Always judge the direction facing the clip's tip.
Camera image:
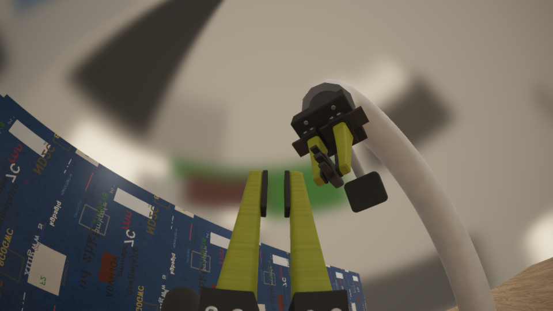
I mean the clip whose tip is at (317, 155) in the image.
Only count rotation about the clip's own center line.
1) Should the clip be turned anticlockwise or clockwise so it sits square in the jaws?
clockwise
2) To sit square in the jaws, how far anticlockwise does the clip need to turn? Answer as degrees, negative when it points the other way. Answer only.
-8
